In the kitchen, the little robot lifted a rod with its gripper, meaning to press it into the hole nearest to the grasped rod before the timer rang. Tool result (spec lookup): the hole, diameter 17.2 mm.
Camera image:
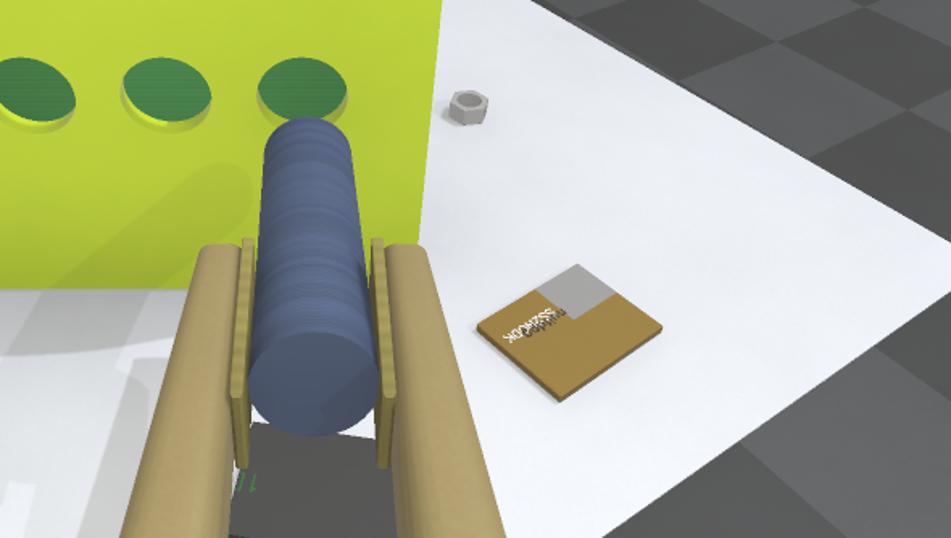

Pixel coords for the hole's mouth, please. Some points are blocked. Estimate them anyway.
(302, 96)
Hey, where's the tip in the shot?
(307, 157)
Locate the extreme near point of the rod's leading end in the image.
(307, 116)
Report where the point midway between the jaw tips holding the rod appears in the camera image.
(312, 275)
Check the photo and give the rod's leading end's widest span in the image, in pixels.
88
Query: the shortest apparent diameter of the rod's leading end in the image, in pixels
79
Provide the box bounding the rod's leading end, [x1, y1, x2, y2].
[263, 117, 351, 195]
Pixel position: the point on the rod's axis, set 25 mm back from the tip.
(309, 225)
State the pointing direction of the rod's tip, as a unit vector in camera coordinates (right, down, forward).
[-0.02, -0.47, 0.88]
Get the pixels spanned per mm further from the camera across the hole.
4.5
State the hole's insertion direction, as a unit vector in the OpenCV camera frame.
[0.00, -0.64, 0.77]
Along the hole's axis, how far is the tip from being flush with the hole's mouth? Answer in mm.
11.9 mm
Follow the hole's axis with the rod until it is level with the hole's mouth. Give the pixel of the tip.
(307, 119)
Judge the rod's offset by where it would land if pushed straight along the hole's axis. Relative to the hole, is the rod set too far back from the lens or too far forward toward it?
Too far back from the lens, 5.2 mm.
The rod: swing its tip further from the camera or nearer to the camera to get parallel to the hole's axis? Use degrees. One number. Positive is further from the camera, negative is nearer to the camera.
-12
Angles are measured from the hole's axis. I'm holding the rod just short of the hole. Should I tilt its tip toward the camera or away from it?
Toward the camera.
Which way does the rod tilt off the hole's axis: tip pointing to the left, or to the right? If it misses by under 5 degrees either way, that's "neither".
neither
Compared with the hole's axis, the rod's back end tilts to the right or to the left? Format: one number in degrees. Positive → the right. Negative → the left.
1
